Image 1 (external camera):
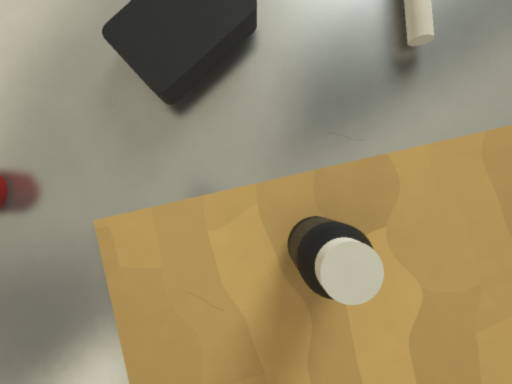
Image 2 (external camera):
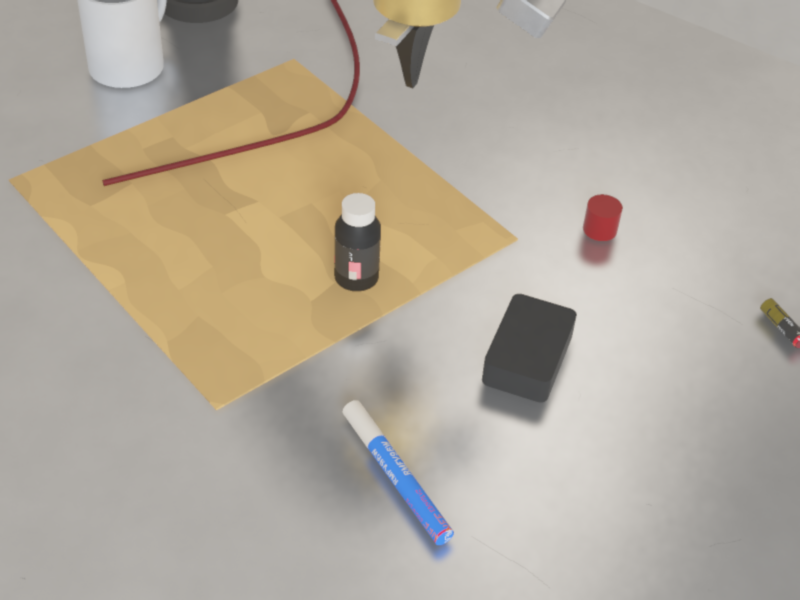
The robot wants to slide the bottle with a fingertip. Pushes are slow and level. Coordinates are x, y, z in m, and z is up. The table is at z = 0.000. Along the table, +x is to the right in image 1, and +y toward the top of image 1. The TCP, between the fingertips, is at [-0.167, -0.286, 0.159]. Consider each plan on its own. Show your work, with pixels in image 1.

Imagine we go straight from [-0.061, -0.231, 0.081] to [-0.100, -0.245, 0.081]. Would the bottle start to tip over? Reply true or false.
Center of mass: [327, 253]
Path: [436, 241] to [349, 271]
The push is 0.081 m up, and the edge of the base is 0.020 m past the center of mass.
Tipping takes table friction over about 0.2, and most tables have more.
Answer: true

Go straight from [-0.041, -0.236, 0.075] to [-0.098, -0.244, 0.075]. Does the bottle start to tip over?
Center of mass: [327, 253]
Path: [471, 249] to [350, 266]
The push is 0.075 m up, and the edge of the base is 0.020 m past the center of mass.
Tipping takes table friction over about 0.3, and most tables have more.
Answer: Yes
